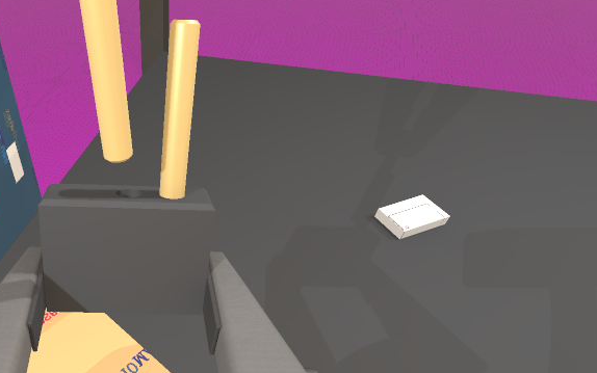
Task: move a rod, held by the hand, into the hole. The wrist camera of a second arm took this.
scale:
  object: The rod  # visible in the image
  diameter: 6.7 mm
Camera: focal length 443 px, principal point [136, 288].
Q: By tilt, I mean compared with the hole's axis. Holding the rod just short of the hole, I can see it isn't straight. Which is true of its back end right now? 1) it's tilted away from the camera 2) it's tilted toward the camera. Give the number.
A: 2
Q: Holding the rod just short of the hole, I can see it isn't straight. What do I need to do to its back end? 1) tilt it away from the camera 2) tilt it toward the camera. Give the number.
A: 1
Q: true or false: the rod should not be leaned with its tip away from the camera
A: true
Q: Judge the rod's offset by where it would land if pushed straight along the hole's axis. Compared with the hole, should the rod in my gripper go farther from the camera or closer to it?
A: It should go farther from the camera.
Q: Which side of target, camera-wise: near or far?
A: Near.
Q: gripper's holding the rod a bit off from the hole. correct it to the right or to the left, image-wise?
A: to the right
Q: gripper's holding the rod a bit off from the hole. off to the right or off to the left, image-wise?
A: to the left
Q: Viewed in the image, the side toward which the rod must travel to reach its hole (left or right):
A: Right
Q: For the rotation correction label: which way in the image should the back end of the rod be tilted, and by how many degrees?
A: Right, 8°
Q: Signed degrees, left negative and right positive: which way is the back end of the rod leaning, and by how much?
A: -8°
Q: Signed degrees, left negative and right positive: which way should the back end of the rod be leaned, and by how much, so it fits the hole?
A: +8°
